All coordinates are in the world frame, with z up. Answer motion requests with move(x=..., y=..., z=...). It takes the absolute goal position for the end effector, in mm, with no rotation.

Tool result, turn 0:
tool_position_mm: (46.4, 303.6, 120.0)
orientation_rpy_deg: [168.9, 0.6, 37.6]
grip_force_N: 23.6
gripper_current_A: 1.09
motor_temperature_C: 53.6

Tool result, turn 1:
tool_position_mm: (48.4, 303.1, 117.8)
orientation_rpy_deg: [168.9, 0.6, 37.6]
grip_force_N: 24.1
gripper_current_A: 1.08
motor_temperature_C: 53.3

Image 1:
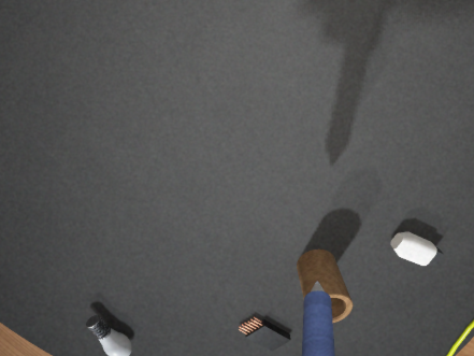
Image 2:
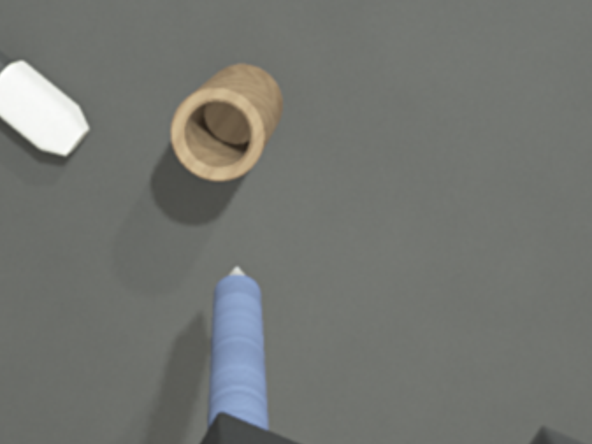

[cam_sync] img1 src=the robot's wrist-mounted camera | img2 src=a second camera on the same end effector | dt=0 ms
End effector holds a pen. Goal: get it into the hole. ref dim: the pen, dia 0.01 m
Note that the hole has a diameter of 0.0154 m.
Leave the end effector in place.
move(x=48.4, y=303.1, z=117.8)
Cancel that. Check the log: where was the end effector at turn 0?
(46.4, 303.6, 120.0)
